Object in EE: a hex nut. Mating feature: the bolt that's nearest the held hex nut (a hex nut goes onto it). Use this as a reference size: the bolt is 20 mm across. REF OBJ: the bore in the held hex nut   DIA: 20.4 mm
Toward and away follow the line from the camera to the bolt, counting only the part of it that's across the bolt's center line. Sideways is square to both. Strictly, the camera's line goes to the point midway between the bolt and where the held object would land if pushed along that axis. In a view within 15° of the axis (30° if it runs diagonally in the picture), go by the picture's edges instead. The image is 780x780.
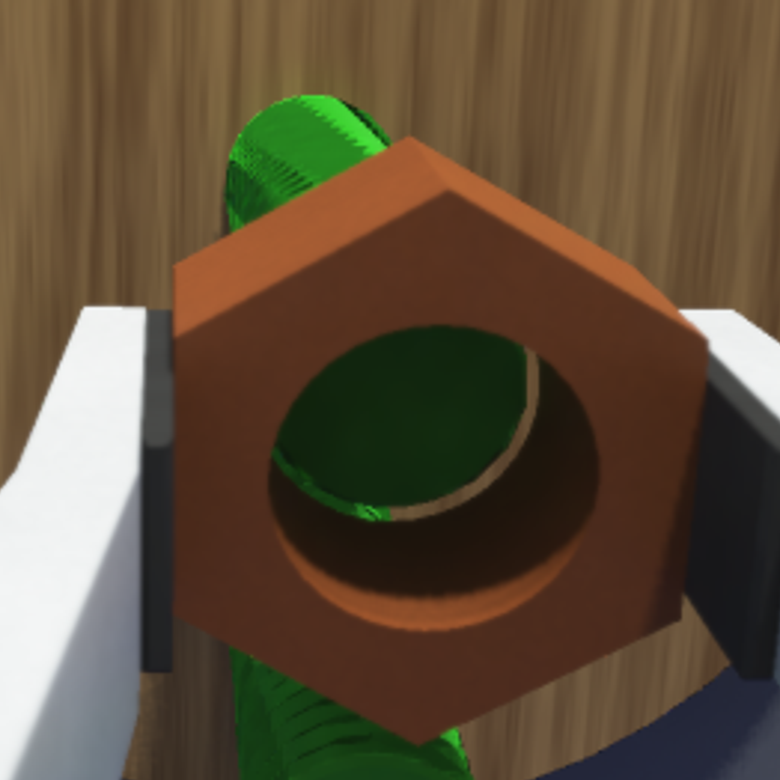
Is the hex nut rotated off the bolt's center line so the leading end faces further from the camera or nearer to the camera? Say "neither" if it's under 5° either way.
neither
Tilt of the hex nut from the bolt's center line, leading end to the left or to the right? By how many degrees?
right, 0.1°
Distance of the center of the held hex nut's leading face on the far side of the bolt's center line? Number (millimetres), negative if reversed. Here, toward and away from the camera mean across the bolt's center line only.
0.1
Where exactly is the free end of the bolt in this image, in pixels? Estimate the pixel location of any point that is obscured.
(394, 387)
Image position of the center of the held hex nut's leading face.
(396, 390)
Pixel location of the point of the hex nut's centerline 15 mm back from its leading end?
(428, 469)
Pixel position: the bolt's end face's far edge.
(438, 495)
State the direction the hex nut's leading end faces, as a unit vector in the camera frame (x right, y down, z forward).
[0.03, -0.29, 0.96]
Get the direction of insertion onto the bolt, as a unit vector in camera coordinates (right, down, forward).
[0.03, -0.29, 0.96]
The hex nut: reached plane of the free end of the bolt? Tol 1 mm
yes
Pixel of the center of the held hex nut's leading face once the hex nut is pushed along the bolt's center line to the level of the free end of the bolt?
(395, 389)
